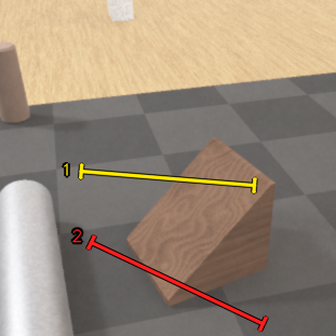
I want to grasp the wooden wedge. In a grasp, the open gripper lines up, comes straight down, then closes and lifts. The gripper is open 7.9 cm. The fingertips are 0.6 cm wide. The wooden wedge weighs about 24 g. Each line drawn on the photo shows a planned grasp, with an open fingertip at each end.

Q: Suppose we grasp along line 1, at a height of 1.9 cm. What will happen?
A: A finger catches its edge, and pushes it aside.
